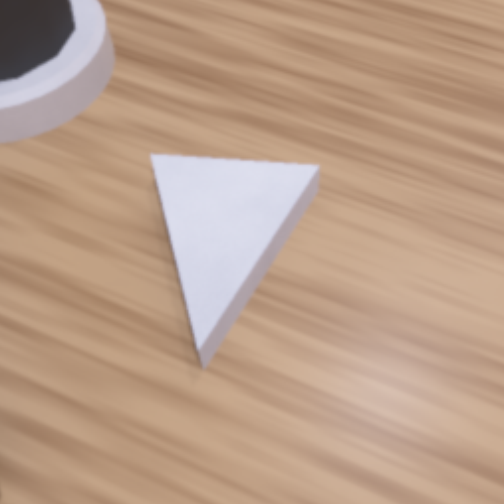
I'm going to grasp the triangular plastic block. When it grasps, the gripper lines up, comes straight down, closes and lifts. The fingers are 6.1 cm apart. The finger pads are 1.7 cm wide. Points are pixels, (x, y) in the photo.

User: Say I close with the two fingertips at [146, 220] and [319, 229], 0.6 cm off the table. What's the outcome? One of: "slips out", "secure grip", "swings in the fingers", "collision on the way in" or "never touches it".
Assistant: secure grip
